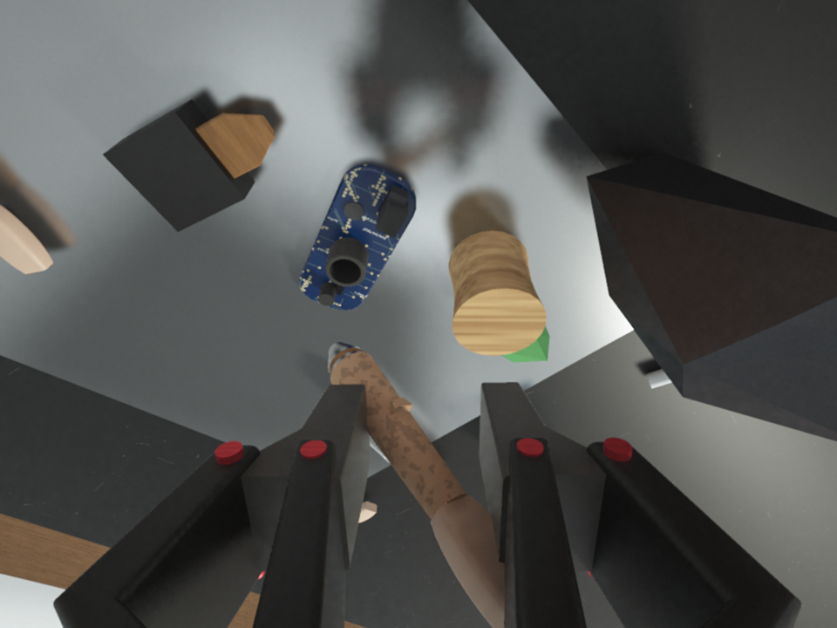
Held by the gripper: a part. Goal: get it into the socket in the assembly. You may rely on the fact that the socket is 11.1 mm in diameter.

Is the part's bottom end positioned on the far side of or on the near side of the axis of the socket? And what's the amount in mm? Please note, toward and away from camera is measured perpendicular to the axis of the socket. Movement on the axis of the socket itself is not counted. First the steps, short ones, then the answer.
Tip at (336, 349), socket at (345, 271)
Gap along the axis ≈ 37.4 mm
Pushed straight in, it lands at (352, 270)
Its miss has a component of 2.5 px to the near side
Scale that way ≈ 2.22 px/mm
Offset = 2.5 / 2.22 = 1.1 mm
So: Near side, 1.1 mm

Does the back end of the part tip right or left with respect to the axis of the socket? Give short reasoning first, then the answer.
Tip at (336, 349)
50 mm back along its center line: (435, 487)
If it were straight, that would be at (301, 528)
The difference has a component of 124.1 px right
At about 4.67 px/mm, that's 124.1 / 4.67 = 26.6 mm
Its back end leans asin(26.6 / 50) = 32° that way, so its tip points left
So: Right

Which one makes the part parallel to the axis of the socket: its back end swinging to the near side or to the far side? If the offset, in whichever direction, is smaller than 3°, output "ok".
Far side
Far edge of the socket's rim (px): (343, 283)
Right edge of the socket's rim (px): (360, 275)
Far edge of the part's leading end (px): (336, 355)
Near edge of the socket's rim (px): (347, 259)
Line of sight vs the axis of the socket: 39°
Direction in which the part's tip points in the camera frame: [-0.55, -0.56, 0.62]
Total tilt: 34°
